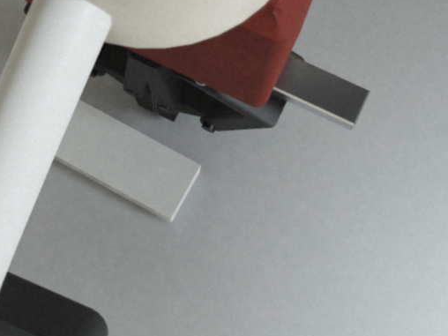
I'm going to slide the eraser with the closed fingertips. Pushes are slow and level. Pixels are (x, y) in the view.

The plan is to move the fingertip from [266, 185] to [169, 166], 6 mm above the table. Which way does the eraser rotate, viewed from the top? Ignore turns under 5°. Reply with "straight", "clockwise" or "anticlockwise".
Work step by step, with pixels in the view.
In the view, it goes mostly left.
The center of mass is at [119, 158].
The push's line passes through the center of mass.
Pushing left, through the center of mass, slides it with almost no turn.
Answer: straight
